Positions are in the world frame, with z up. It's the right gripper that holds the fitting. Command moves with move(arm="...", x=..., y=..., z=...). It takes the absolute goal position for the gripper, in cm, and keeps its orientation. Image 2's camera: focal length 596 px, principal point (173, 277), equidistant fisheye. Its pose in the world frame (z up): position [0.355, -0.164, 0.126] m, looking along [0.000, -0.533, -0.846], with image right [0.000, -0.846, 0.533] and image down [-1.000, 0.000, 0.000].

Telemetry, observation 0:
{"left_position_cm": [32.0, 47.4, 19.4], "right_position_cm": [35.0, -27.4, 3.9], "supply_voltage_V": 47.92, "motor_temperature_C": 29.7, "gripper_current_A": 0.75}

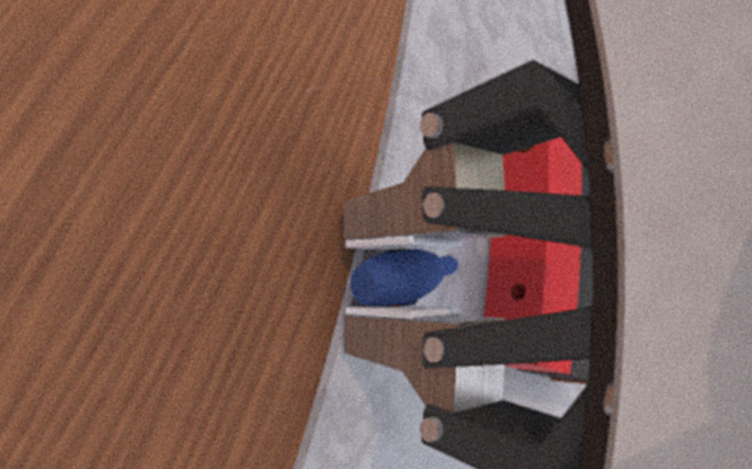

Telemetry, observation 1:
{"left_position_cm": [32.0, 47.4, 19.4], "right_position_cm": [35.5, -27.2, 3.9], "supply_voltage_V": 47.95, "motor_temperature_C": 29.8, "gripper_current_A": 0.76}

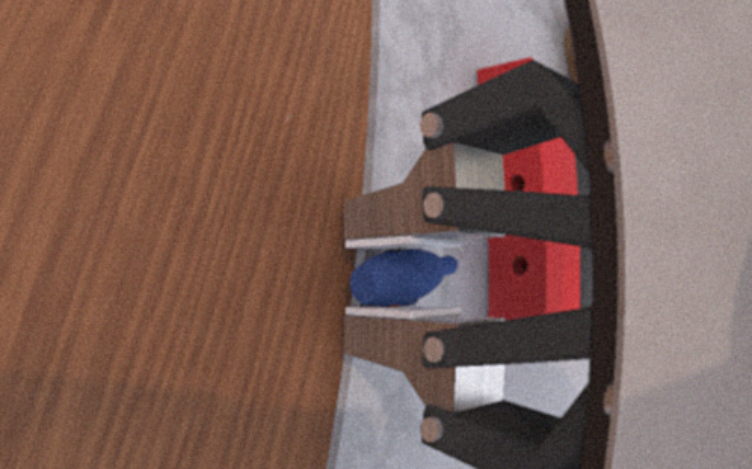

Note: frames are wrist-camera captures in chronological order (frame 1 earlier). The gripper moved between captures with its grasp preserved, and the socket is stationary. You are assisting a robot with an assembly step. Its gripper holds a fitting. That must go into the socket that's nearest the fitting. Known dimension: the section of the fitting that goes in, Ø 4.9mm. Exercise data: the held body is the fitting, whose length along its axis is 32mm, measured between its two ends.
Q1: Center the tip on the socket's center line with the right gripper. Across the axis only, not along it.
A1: move(arm="right", x=35.5, y=-27.2, z=4.0)

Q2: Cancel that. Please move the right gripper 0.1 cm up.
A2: move(arm="right", x=35.5, y=-27.2, z=4.0)
